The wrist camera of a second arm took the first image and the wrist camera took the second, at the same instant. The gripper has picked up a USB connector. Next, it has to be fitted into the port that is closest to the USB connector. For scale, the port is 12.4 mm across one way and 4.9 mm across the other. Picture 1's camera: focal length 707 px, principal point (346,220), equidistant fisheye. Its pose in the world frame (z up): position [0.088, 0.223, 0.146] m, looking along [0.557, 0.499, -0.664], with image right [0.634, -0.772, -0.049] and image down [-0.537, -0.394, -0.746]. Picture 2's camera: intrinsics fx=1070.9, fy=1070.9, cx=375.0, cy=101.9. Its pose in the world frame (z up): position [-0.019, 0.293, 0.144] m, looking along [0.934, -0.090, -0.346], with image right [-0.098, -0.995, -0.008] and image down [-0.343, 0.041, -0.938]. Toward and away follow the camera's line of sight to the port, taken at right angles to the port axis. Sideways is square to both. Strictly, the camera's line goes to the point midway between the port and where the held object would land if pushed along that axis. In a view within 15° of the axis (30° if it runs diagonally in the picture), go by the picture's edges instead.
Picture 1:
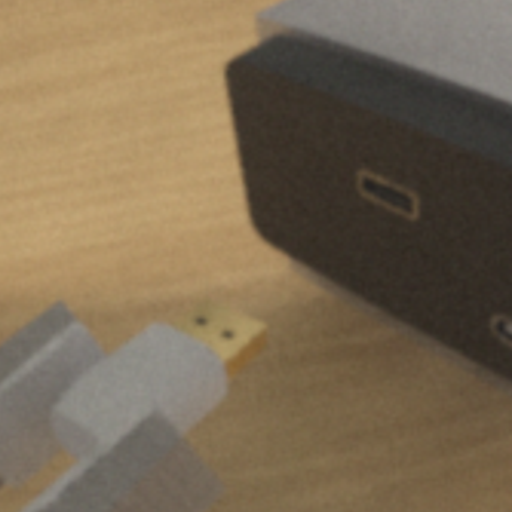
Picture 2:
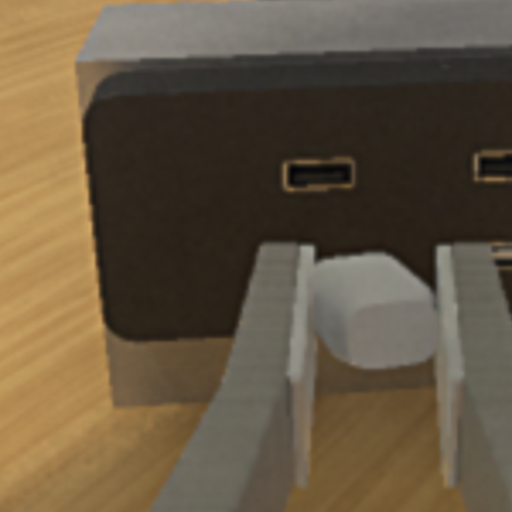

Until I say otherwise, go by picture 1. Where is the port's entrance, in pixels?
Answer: (387,194)

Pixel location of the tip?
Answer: (236,321)

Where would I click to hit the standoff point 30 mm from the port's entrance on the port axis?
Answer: (280,286)

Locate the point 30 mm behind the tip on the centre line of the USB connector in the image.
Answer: (103,428)

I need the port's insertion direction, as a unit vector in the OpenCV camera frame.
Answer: [0.63, -0.54, 0.56]

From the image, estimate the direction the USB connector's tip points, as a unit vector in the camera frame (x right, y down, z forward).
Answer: [0.49, -0.38, 0.78]

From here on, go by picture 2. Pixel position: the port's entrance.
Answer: (318,174)

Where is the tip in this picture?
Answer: (335,271)

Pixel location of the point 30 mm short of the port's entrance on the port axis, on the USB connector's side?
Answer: (327,247)

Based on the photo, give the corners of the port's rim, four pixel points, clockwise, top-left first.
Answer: (286,164), (350,161), (351,184), (287,187)

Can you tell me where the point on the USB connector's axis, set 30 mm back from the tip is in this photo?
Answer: (385,325)

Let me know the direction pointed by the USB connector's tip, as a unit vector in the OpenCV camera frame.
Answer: [-0.25, -0.08, 0.96]

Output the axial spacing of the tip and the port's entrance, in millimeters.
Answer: 40.7 mm

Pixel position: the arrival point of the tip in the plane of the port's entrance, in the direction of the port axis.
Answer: (322,168)

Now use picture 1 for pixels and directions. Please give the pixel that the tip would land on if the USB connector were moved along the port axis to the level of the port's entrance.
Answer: (390,190)

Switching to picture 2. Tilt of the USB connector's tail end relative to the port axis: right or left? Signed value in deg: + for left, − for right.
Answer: -10.6

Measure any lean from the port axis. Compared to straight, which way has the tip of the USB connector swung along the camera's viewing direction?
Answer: Away from the camera

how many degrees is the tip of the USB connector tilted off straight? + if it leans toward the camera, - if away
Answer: -14.1°

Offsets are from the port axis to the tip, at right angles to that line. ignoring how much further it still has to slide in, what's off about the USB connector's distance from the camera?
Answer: it's too close
